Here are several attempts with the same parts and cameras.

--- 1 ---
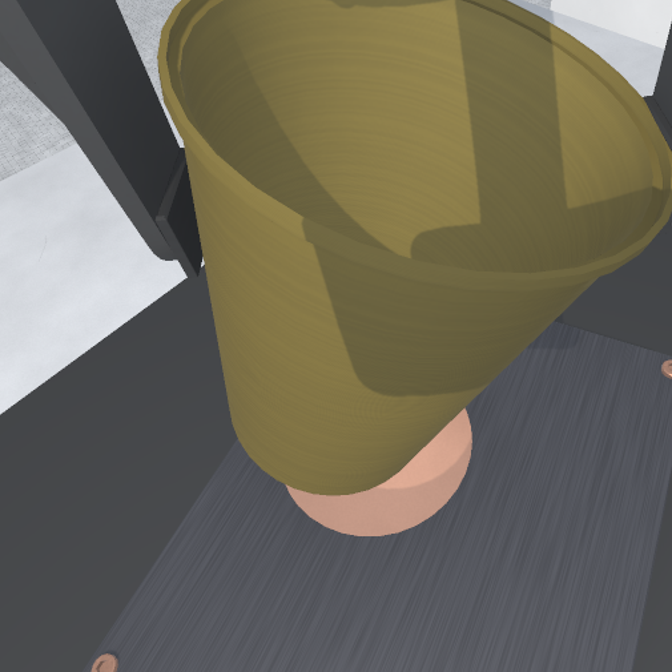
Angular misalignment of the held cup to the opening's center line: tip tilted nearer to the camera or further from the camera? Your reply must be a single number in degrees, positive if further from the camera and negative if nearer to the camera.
6
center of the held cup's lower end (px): [331, 397]
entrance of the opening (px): [373, 434]

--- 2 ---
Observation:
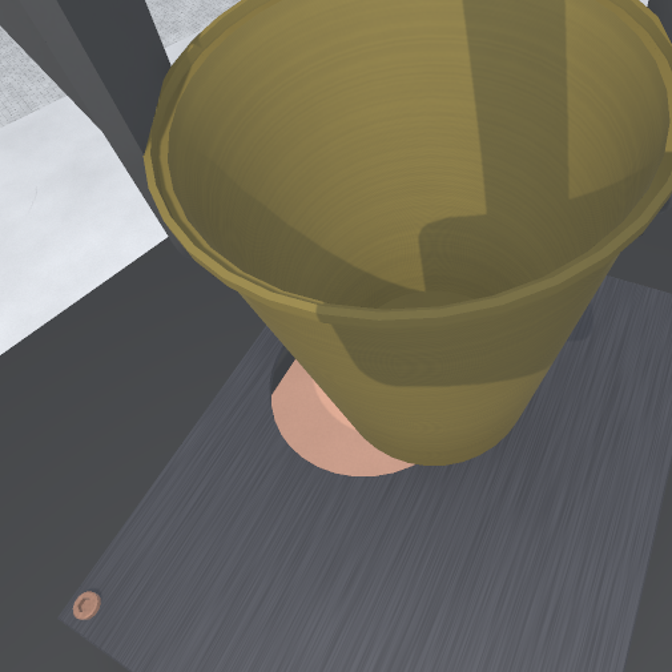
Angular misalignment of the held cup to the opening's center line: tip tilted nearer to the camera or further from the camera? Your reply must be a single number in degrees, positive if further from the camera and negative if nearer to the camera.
5
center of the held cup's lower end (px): [432, 370]
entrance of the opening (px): [369, 375]

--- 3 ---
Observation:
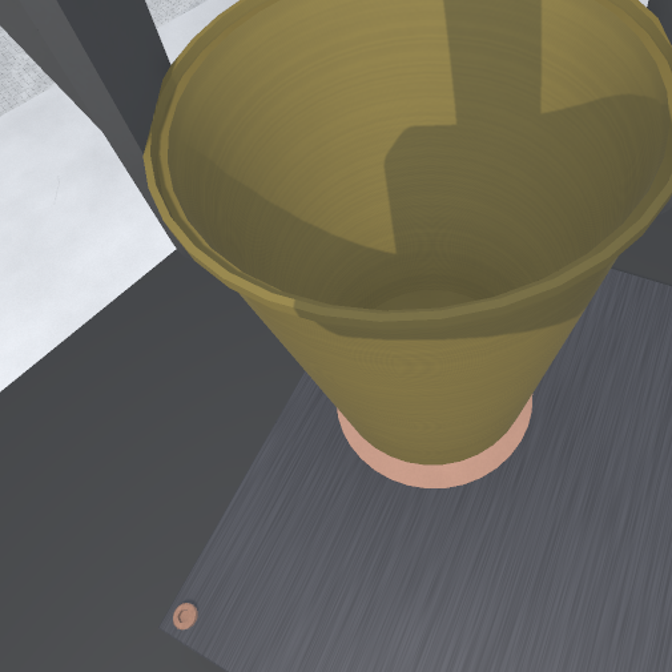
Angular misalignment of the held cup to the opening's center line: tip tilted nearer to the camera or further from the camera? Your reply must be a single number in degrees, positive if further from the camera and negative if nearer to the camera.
0
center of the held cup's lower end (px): [430, 369]
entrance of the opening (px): [432, 387]

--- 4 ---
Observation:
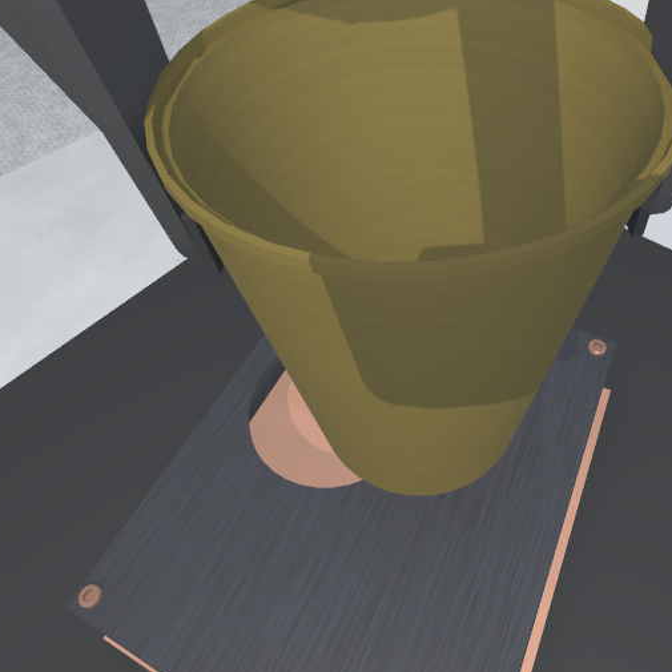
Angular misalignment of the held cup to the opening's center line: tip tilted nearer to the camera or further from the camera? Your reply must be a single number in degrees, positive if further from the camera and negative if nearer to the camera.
1
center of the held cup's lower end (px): [417, 398]
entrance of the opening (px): [333, 402]

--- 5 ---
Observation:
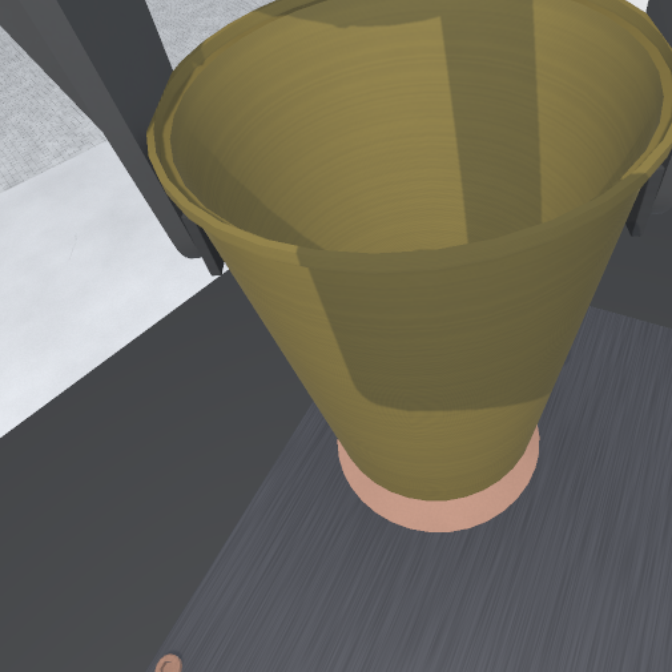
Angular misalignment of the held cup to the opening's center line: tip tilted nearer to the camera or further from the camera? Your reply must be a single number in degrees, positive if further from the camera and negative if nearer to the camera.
0
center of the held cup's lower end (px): [433, 402]
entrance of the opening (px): [435, 428]

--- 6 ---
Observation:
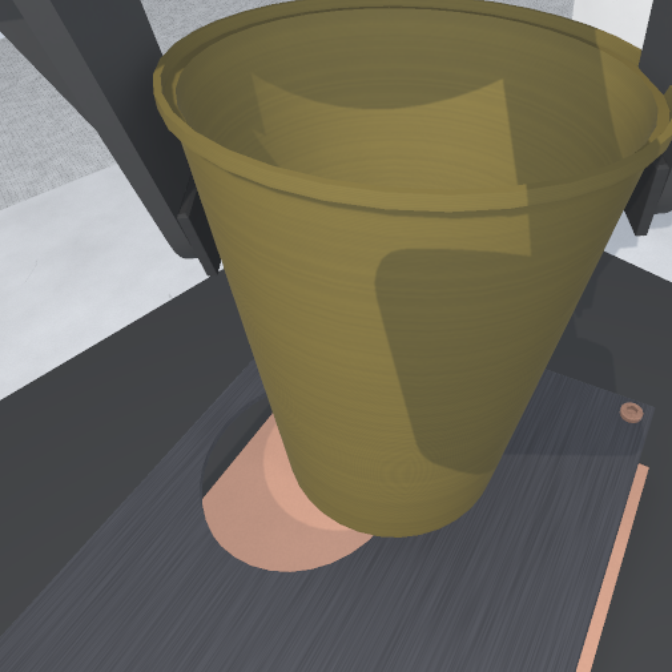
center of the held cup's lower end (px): [392, 436]
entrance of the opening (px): [303, 462]

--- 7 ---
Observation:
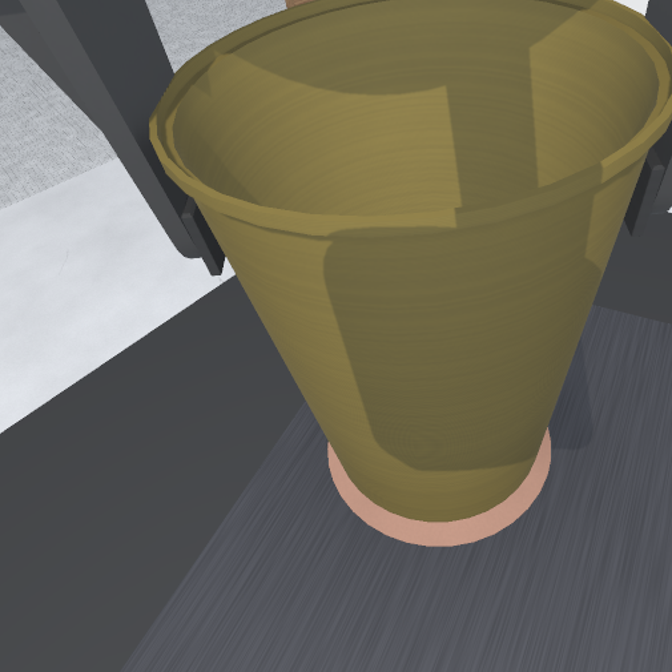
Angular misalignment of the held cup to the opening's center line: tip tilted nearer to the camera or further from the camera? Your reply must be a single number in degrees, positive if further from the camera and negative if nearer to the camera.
0
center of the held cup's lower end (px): [435, 422]
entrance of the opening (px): [436, 433]
